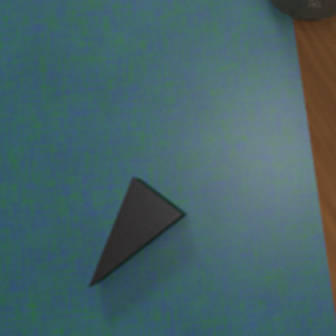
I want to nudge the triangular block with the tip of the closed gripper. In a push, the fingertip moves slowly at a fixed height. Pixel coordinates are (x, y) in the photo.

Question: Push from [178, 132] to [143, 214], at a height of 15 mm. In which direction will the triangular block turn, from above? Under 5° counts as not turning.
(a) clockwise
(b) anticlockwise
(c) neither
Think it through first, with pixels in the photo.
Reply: In the photo, it goes mostly down.
The center of mass is at [138, 225].
The push's line passes through the center of mass.
Pushing down, through the center of mass, slides it with almost no turn.
Answer: c
